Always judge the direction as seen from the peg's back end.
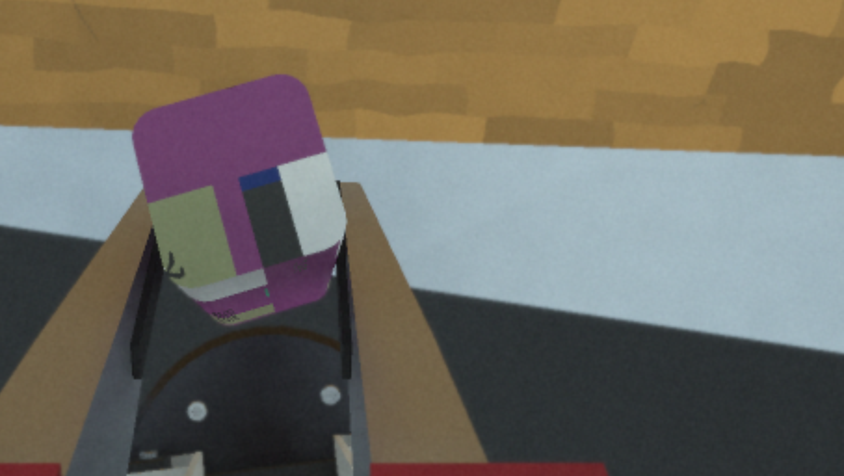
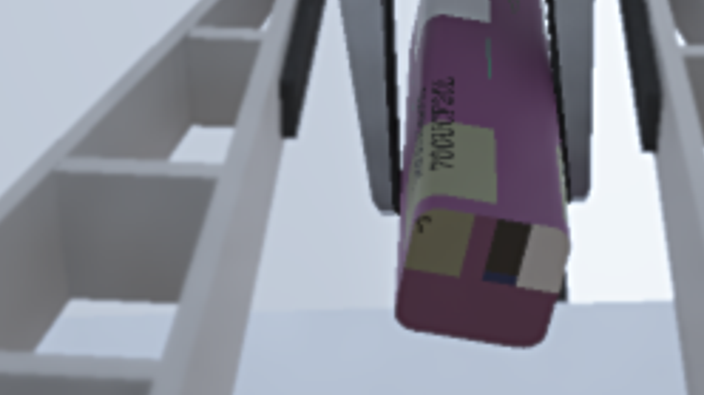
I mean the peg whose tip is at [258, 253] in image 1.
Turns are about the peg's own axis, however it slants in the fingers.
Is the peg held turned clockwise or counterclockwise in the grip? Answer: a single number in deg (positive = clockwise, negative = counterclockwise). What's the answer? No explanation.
-16
